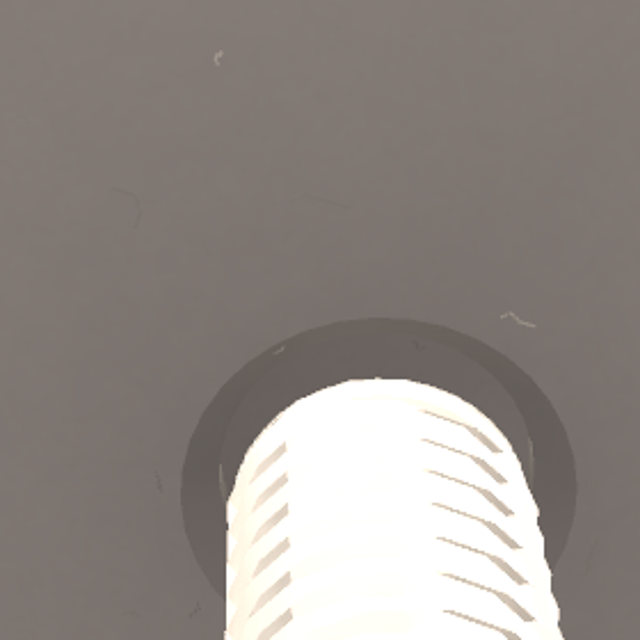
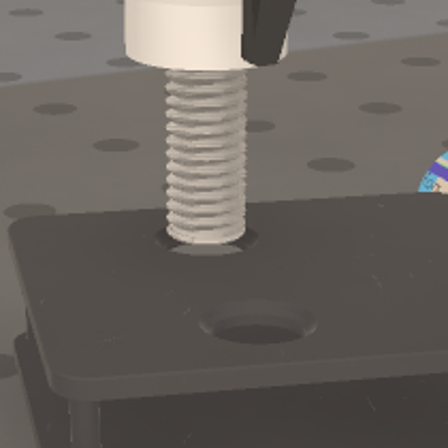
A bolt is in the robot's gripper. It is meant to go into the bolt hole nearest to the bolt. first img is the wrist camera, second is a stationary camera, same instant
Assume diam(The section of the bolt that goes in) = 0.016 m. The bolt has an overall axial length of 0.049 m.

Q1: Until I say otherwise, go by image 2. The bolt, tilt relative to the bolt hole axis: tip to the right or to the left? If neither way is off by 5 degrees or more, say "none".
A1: none
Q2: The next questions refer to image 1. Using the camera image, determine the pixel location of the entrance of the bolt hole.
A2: (378, 494)
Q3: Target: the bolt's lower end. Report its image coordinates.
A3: (379, 505)
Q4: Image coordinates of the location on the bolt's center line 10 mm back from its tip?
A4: (391, 631)
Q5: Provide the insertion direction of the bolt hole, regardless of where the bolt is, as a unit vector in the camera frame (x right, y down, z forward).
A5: [0.00, -0.27, 0.96]
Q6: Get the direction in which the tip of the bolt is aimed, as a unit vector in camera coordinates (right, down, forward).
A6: [0.00, -0.27, 0.96]
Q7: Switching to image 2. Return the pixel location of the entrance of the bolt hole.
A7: (206, 237)
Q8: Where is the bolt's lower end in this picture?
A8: (206, 232)
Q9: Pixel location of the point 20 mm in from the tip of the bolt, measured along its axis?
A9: (206, 132)
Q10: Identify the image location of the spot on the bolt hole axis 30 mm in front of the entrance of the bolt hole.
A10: (206, 86)
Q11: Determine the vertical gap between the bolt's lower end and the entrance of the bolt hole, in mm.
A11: 1.1
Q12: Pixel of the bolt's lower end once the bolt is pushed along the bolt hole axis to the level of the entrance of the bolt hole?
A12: (206, 237)
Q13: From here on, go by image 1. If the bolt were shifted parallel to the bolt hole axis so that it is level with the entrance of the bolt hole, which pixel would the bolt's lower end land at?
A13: (378, 492)
